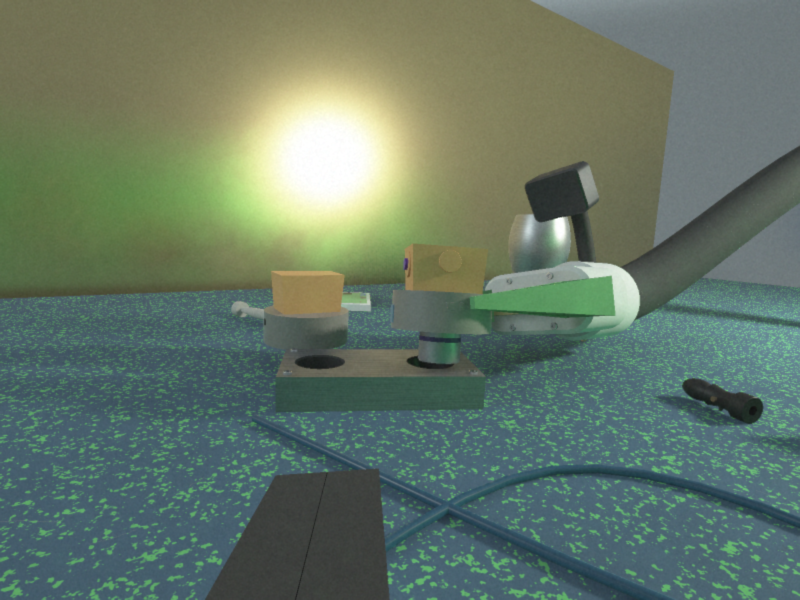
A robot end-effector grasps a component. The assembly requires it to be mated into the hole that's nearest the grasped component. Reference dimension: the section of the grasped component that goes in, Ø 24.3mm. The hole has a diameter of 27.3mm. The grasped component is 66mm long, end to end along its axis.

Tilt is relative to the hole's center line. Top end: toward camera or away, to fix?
toward
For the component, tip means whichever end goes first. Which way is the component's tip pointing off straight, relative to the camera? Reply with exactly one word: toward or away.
toward
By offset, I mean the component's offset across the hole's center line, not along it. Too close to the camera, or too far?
Too close.
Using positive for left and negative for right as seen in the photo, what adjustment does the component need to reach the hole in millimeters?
+5.1 mm
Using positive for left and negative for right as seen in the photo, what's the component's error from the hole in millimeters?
-5.1 mm
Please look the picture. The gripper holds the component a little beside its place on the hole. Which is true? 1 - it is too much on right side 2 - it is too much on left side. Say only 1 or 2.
1
